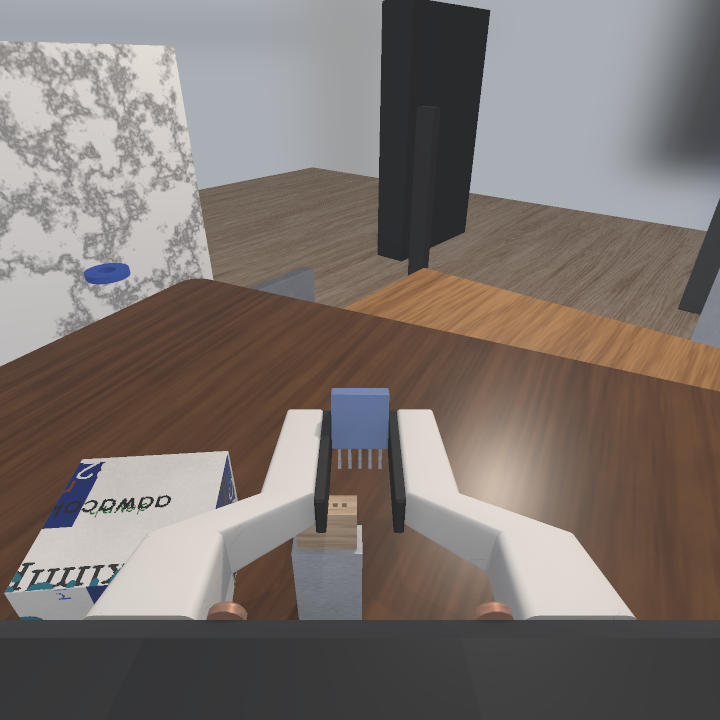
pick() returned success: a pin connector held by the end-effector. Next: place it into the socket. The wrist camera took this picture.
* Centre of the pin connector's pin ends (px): (359, 468)
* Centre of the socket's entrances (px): (326, 505)
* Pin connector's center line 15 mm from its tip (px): (360, 415)
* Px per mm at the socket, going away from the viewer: 2.8
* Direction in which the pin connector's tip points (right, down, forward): [0.00, 0.94, 0.35]
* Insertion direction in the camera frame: [0.00, 0.85, 0.52]
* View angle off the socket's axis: 42°
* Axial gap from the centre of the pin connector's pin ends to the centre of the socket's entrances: 18 mm
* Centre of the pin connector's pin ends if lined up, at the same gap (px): (323, 456)
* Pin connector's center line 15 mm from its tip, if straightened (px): (359, 421)
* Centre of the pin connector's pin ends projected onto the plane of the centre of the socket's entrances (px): (359, 517)
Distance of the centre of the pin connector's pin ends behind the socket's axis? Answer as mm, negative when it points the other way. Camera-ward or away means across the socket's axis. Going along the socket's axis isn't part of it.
-5
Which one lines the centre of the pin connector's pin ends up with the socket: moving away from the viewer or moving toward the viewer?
Away
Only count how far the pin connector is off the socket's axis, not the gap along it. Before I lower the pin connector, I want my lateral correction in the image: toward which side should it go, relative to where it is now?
The left.
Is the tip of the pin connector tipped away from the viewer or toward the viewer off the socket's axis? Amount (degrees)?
11° toward
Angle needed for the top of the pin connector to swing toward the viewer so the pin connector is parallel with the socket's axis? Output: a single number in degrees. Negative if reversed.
11
